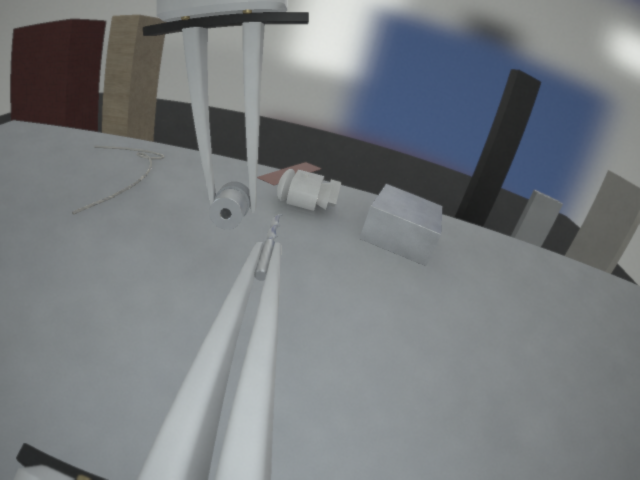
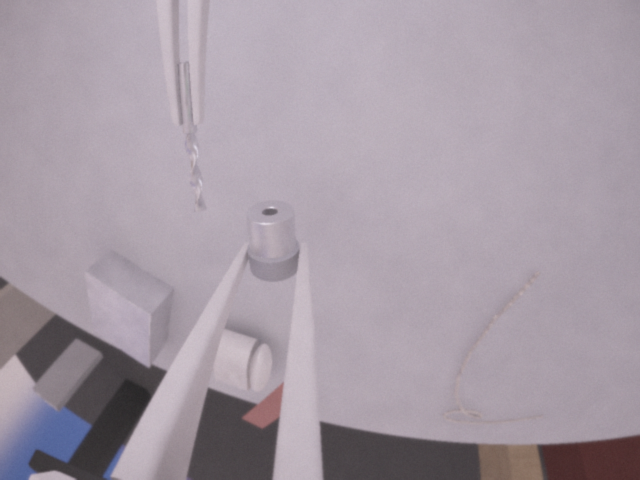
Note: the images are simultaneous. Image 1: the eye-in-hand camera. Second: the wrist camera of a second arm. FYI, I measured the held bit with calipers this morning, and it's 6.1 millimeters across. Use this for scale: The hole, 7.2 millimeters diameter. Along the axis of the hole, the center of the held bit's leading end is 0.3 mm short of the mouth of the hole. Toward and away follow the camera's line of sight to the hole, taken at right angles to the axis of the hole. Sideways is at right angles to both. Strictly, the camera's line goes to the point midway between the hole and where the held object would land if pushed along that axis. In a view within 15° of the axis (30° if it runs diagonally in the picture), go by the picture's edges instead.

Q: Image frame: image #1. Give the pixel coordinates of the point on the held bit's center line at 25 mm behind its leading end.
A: (272, 234)

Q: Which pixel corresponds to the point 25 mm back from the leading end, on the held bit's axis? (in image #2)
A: (193, 158)

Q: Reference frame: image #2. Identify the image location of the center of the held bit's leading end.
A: (200, 210)

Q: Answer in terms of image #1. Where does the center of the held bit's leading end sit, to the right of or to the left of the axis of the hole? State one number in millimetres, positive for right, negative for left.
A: 30.8

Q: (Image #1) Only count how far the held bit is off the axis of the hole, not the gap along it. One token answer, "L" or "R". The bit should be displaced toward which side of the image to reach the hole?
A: L

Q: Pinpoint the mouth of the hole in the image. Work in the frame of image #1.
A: (225, 214)

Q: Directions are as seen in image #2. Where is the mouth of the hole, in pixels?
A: (269, 211)

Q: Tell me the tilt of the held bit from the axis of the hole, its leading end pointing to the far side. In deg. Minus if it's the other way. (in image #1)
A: -1

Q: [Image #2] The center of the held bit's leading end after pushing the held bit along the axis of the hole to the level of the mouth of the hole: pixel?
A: (200, 210)

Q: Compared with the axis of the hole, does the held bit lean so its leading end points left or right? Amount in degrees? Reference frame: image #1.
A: Right, 2 degrees

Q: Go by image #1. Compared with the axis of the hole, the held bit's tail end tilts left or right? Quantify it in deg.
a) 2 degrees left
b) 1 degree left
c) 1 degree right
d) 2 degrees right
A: a

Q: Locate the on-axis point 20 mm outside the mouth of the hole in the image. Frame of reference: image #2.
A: (266, 168)

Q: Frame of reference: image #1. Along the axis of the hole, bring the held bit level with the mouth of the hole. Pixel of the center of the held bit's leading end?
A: (278, 216)

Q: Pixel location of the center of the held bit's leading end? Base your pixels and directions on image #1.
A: (277, 216)

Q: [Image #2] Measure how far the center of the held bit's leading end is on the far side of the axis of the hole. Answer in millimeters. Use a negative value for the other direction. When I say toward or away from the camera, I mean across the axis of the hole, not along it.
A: 11.1
